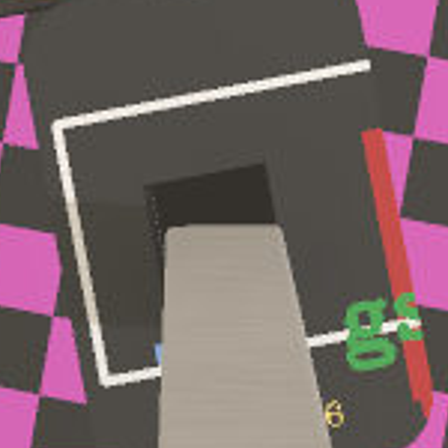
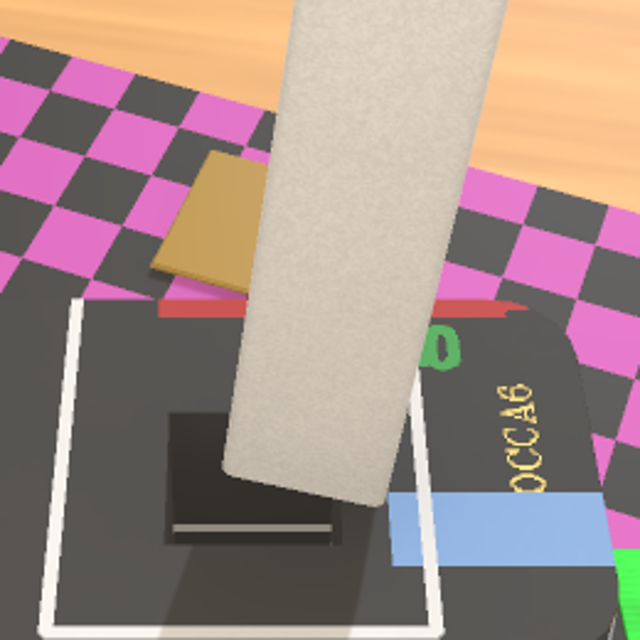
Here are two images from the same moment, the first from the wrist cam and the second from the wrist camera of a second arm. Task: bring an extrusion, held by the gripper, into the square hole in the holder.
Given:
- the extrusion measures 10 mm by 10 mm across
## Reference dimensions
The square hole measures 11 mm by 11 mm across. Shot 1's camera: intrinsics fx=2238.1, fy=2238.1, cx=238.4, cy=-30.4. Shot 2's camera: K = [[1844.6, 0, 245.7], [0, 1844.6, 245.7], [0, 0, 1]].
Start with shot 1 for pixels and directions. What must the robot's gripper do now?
Swing the extrusion's rear end 6.1° toward the top of the picture, pivoting on its tip. Turn it 10.6° anticlockwise, as seen from its rear end. Move the extrusion 1 mm to the left and 4 mm toward the top of the picture. Then push it straight in.
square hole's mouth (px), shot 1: (215, 235)
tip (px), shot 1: (224, 283)
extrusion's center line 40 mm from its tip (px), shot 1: (235, 410)
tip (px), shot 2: (314, 431)
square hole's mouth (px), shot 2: (253, 476)
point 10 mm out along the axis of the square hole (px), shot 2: (253, 367)
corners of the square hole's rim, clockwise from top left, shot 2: (169, 412), (336, 412), (342, 545), (163, 545)
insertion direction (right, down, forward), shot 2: [0.00, 0.74, 0.67]
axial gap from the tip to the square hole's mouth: 4 mm
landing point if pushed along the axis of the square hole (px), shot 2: (313, 475)
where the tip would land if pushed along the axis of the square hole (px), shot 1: (225, 278)
